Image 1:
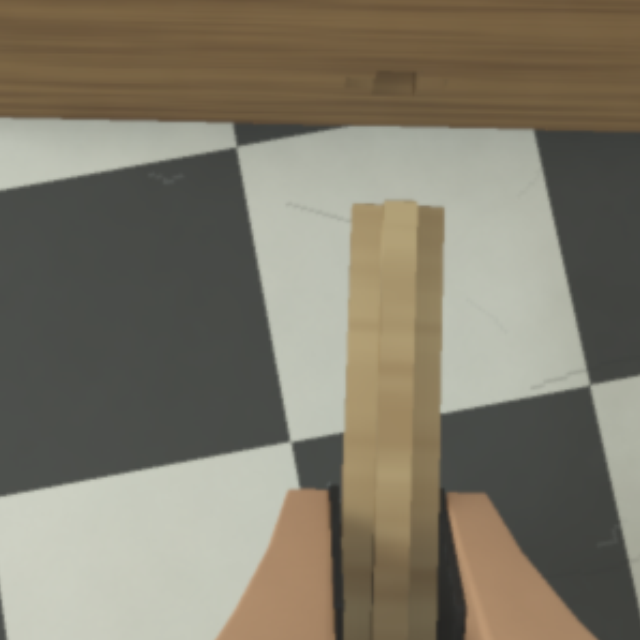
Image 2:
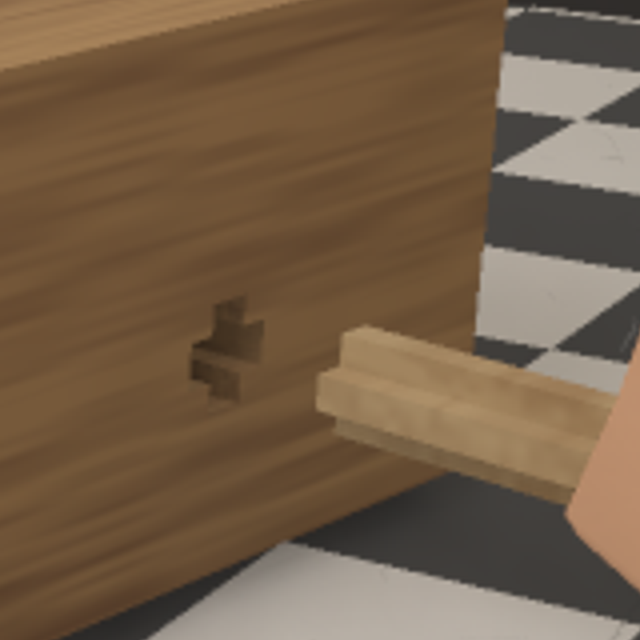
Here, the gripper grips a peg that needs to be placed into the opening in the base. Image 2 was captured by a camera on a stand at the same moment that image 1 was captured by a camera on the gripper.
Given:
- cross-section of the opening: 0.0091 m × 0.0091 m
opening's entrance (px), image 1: (395, 83)
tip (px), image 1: (397, 206)
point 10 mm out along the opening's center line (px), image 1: (394, 193)
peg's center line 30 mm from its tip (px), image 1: (388, 557)
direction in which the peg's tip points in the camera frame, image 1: [0.04, -0.99, 0.17]
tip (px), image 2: (348, 379)
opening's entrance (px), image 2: (226, 355)
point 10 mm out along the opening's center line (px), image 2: (331, 385)
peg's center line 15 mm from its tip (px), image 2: (517, 428)
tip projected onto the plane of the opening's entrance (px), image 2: (229, 344)
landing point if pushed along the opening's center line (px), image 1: (398, 81)
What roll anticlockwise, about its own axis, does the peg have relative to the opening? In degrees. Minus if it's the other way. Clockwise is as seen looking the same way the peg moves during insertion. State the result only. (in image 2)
0
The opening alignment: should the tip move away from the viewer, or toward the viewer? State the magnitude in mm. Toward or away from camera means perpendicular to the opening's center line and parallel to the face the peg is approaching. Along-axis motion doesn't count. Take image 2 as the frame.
0 mm
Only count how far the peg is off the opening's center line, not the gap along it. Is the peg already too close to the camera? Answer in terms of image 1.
Yes
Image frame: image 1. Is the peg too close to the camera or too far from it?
Too close
